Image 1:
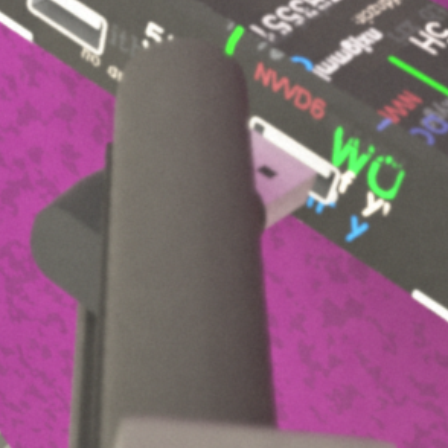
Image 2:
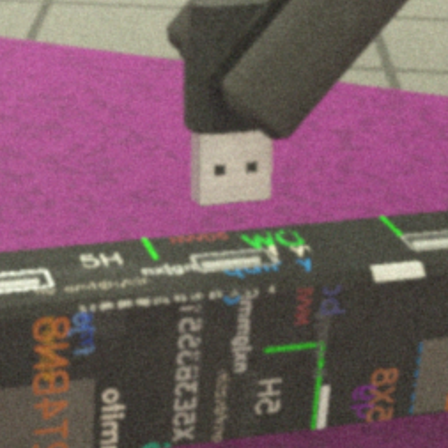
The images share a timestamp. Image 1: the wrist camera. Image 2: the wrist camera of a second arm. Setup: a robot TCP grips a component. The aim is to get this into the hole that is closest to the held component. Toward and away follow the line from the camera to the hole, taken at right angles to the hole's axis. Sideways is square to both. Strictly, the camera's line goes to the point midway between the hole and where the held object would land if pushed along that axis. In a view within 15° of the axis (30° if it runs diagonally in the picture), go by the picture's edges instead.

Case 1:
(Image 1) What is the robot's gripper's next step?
Tilt the component's tail end 4° toward the bottom of the picture and 7° further from the camera, pivoting on its tip. Shift the component 2 mm toward the bottom of the picture and 5 mm further from the camera. Then guide it straight in.

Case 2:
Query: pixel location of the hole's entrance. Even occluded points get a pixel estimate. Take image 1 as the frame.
[290, 160]

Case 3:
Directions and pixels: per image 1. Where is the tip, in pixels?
[269, 159]

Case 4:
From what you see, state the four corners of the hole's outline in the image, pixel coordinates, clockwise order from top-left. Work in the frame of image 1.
[255, 119], [337, 172], [326, 202], [246, 149]

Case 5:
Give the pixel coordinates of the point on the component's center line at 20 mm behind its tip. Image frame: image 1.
[162, 221]

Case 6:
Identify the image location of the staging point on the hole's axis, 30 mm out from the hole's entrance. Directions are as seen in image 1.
[130, 284]

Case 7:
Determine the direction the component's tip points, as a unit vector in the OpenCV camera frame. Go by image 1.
[0.56, -0.37, 0.74]

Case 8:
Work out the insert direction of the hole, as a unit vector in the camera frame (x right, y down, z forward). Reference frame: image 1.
[0.58, -0.48, 0.66]

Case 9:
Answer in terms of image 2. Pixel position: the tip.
[230, 199]

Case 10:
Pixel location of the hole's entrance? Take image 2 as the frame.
[233, 260]

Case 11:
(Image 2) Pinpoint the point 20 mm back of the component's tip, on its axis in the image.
[232, 76]

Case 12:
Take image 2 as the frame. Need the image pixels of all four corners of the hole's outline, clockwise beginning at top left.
[192, 257], [264, 250], [275, 263], [201, 270]

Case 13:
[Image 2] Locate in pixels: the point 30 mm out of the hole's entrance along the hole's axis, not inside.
[247, 82]

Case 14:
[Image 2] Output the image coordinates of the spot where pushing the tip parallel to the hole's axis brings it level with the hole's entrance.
[227, 244]

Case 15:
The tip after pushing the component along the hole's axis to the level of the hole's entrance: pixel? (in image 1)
[308, 129]

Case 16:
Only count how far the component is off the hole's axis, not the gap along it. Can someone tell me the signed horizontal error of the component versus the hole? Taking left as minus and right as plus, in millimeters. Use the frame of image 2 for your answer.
-1 mm

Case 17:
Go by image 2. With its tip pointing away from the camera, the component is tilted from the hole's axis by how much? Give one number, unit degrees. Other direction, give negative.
-7

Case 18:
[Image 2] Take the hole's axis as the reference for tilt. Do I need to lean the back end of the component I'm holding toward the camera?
Yes.
